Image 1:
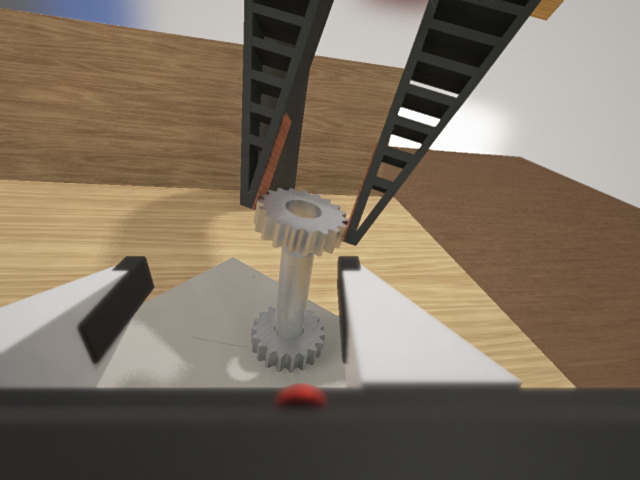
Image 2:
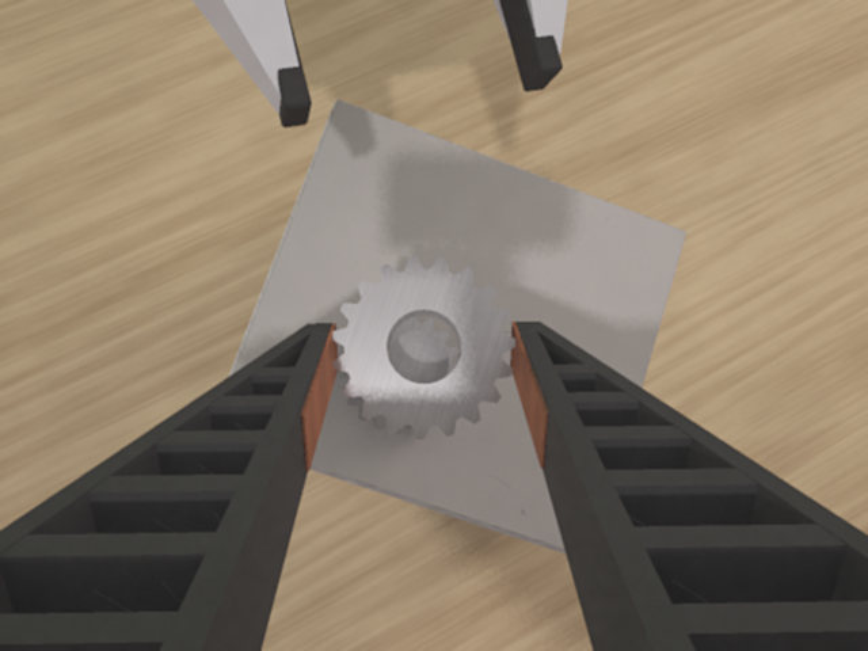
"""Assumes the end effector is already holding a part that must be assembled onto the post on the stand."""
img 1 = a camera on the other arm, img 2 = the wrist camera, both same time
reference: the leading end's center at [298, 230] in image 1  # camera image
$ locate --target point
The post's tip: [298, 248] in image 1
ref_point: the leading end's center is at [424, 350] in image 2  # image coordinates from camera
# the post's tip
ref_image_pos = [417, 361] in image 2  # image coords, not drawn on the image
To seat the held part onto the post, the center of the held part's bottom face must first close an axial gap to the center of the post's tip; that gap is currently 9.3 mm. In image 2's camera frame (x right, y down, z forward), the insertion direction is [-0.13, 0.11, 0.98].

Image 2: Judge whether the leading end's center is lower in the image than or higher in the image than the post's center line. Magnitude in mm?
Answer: 2 mm higher

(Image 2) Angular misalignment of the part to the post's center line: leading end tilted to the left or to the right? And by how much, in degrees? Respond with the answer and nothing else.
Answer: 6.6° right

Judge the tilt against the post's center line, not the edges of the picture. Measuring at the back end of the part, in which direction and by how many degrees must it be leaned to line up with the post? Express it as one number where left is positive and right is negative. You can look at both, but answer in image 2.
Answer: -6.6°
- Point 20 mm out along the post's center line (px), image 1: [303, 203]
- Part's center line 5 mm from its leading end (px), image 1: [301, 218]
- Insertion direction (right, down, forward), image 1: [-0.13, 0.86, 0.49]
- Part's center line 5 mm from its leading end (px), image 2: [424, 348]
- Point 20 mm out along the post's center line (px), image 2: [429, 355]
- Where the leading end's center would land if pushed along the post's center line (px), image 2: [419, 353]
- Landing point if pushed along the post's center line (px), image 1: [296, 250]
